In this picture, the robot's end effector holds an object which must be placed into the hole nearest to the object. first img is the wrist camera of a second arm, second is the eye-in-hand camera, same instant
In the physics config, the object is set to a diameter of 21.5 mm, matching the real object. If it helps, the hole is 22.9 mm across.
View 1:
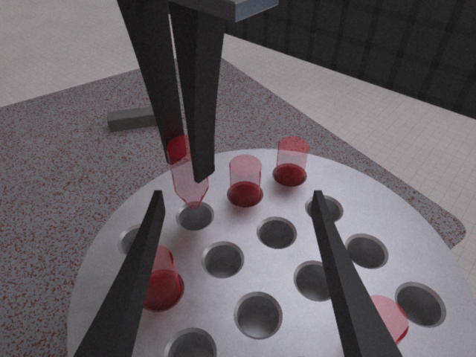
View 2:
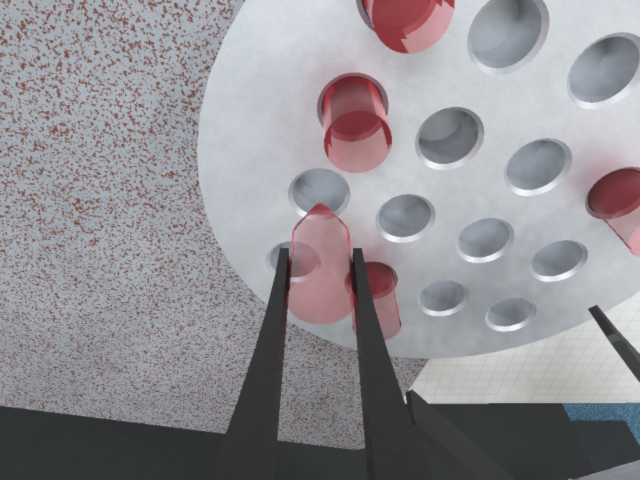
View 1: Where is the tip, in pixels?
(194, 207)

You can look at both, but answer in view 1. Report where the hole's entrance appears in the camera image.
(195, 215)

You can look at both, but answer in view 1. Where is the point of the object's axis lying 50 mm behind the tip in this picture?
(186, 148)

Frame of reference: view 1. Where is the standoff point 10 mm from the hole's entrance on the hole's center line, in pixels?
(193, 205)

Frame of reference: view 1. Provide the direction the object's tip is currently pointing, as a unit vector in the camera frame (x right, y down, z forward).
[0.00, 0.72, 0.70]

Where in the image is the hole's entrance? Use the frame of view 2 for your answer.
(319, 195)

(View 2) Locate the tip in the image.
(320, 207)

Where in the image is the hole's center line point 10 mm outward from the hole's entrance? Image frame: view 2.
(319, 209)

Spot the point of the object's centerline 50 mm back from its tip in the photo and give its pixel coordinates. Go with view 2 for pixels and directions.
(321, 298)

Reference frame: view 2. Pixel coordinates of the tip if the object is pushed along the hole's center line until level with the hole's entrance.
(320, 195)

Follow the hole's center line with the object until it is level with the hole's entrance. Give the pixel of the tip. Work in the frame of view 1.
(195, 215)

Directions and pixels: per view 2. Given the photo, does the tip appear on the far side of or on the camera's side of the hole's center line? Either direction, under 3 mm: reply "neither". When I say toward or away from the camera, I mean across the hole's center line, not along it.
neither
